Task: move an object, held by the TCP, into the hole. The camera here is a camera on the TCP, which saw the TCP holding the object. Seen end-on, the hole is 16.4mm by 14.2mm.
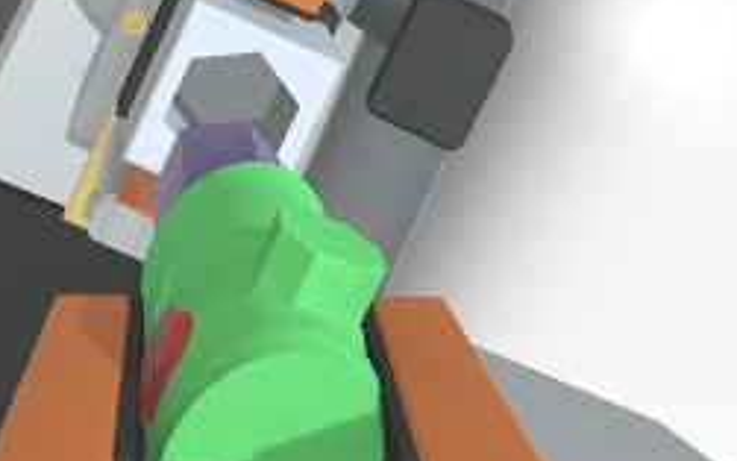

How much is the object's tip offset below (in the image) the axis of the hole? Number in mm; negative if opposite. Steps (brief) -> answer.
Tip at (221, 179), hole at (231, 113)
Gap along the axis ≈ 26.6 mm
Pushed straight in, it lands at (217, 113)
Its miss has a component of 0.8 px toward the bottom of the picture
Scale that way ≈ 8.17 px/mm
Offset = 0.8 / 8.17 = 0.1 mm
So: 0.1
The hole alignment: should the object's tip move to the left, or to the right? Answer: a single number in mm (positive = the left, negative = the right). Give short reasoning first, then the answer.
Tip at (221, 179), hole at (231, 113)
Gap along the axis ≈ 26.6 mm
Pushed straight in, it lands at (217, 113)
Its miss has a component of 14.2 px to the left
Scale that way ≈ 8.41 px/mm
Offset = 14.2 / 8.41 = 1.7 mm
So: -1.7
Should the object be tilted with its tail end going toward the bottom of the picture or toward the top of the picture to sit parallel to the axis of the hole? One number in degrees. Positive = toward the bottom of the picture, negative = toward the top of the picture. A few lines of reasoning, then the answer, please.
Tip at (221, 179)
50 mm back along its center line: (259, 422)
If it were straight, that would be at (233, 384)
The difference has a component of 39.2 px toward the bottom of the picture
At about 13.17 px/mm, that's 39.2 / 13.17 = 3.0 mm
Its tail end leans asin(3.0 / 50) = 3° that way, so its tip points toward the top of the picture
So: -3
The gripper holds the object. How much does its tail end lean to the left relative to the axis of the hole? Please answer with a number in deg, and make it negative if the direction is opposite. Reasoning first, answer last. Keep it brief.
Tip at (221, 179)
50 mm back along its center line: (259, 422)
If it were straight, that would be at (233, 384)
The difference has a component of 26.8 px to the right
At about 14.03 px/mm, that's 26.8 / 14.03 = 1.9 mm
Its tail end leans asin(1.9 / 50) = 2° that way, so its tip points to the left
So: -2
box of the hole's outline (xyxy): [166, 52, 296, 172]
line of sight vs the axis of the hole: 15 degrees
